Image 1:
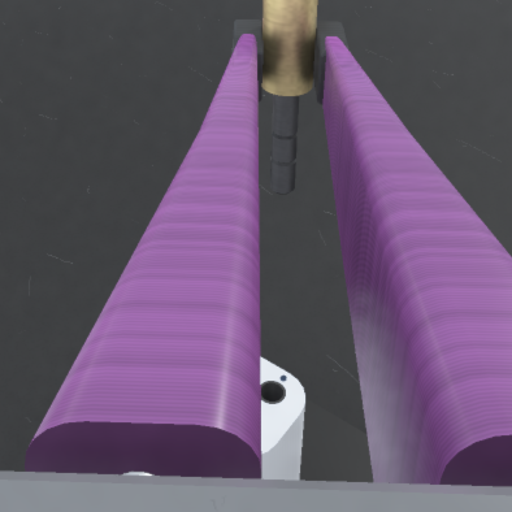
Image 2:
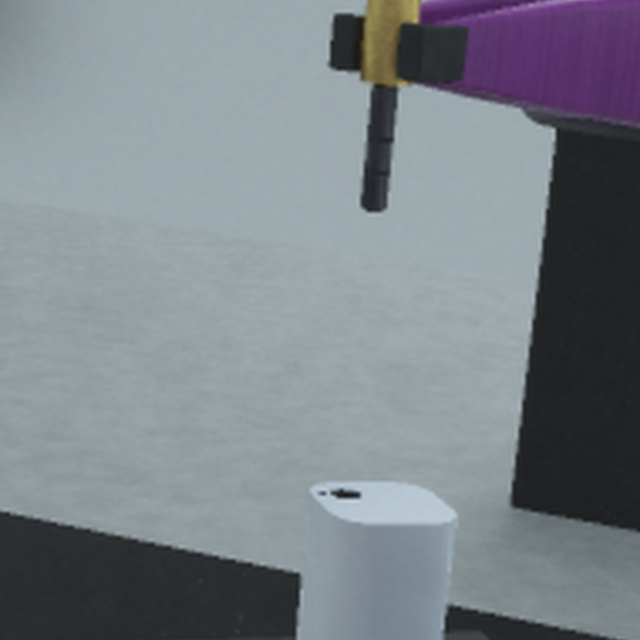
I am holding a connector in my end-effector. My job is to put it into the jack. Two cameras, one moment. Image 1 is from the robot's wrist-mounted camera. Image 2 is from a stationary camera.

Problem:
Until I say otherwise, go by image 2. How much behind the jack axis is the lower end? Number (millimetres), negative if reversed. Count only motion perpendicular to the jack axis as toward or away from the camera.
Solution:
0.0
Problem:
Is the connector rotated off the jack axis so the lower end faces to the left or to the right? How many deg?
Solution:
0°
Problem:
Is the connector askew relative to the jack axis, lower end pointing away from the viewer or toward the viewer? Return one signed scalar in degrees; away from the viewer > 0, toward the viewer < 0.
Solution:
0
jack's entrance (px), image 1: (271, 392)
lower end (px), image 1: (282, 189)
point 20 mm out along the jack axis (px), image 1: (274, 340)
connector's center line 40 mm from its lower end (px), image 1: (288, 46)
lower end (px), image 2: (372, 211)
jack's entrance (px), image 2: (346, 494)
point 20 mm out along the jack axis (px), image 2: (353, 416)
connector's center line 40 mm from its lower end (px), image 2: (389, 38)
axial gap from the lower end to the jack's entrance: 70.8 mm
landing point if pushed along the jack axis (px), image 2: (345, 494)
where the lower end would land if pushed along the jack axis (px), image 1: (272, 391)
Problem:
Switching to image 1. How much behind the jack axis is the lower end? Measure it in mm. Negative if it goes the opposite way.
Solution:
+0.1
